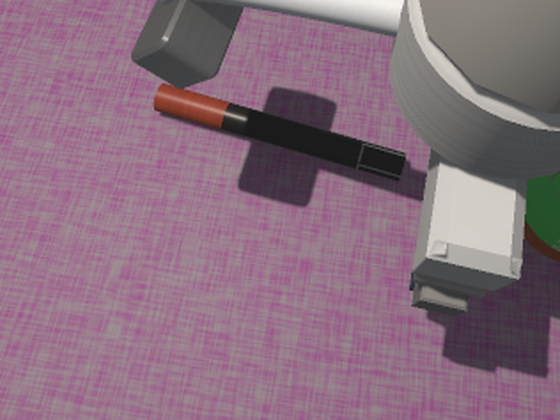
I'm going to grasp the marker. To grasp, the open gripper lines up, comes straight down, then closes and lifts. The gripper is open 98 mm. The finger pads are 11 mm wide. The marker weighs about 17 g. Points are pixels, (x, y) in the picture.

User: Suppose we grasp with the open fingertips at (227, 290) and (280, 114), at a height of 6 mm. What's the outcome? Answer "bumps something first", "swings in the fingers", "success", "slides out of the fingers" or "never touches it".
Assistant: success
